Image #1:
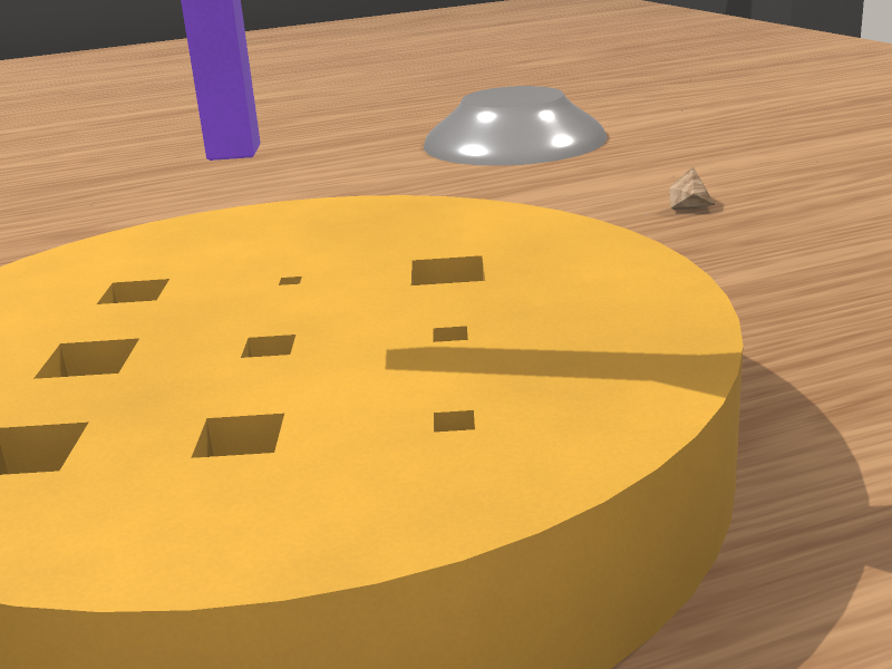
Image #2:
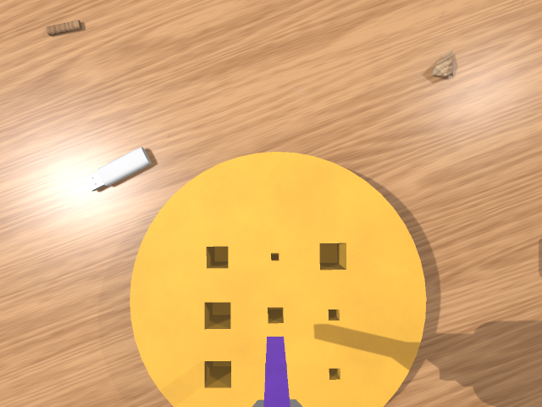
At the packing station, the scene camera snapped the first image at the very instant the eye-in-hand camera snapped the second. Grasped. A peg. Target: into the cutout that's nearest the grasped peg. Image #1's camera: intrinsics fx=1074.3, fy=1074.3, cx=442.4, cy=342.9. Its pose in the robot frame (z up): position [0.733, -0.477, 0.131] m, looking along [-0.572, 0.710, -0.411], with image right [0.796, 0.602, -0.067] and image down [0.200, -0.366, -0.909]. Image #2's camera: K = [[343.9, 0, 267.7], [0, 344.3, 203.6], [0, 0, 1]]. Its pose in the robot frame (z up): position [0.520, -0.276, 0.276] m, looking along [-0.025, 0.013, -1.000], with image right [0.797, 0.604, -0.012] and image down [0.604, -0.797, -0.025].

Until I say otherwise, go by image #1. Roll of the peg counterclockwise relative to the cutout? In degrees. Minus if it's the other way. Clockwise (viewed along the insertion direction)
1
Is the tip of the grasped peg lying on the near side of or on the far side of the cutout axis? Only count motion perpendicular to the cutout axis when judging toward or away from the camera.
Near side
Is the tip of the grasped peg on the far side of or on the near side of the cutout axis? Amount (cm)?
Near side, 0.32 cm
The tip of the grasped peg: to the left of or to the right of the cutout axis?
Left
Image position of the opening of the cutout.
(268, 345)
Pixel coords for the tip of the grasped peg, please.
(234, 153)
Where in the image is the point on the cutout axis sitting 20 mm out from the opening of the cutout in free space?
(256, 261)
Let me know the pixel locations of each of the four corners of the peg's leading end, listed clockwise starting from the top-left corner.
(217, 150), (257, 147), (252, 157), (210, 160)
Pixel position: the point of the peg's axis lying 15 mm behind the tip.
(223, 78)
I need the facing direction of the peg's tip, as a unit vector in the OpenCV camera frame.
[0.07, 0.91, 0.41]
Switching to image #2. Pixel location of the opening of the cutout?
(275, 315)
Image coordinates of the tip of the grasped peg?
(275, 344)
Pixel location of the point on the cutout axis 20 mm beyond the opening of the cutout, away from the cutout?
(275, 324)
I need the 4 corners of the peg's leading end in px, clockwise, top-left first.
(267, 337), (282, 337), (283, 352), (268, 352)
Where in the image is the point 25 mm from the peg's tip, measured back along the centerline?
(275, 364)
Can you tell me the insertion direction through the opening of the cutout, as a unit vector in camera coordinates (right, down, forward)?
[0.01, 0.03, 1.00]
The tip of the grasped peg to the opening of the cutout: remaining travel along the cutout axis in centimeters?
4.44 cm
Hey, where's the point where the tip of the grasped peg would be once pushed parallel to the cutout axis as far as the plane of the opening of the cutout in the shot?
(274, 320)
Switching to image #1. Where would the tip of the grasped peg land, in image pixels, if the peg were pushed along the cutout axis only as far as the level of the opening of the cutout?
(264, 352)
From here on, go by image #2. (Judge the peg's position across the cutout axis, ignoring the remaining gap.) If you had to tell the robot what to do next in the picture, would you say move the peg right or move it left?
I'd say move it right.
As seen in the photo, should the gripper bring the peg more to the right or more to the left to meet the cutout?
It should bring it more to the right.
